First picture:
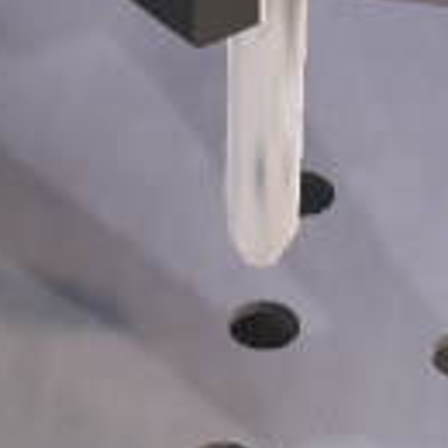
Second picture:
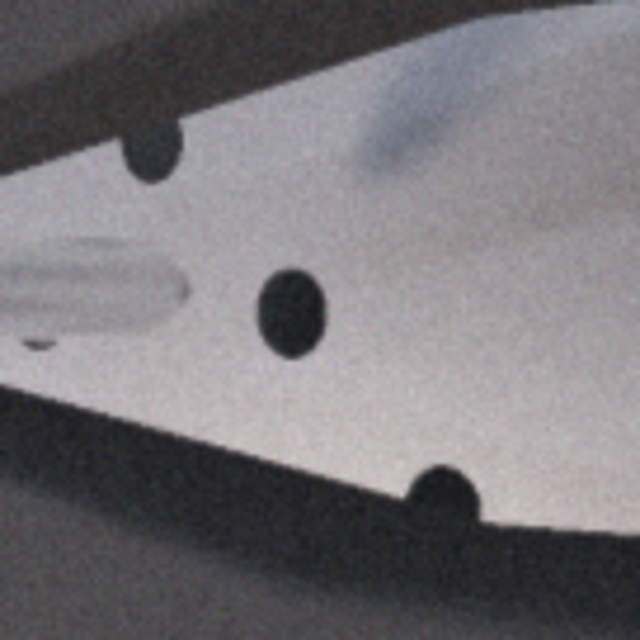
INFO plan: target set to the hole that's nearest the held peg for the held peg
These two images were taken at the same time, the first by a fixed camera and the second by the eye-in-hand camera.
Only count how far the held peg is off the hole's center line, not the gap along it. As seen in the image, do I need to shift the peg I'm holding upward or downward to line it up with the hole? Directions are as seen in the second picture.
downward

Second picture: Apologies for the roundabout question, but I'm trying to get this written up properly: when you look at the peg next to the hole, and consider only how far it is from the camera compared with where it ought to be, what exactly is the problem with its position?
It's too far from the camera

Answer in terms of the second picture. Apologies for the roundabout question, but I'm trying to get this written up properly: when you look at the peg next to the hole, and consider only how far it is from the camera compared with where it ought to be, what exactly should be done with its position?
Move it closer to the camera
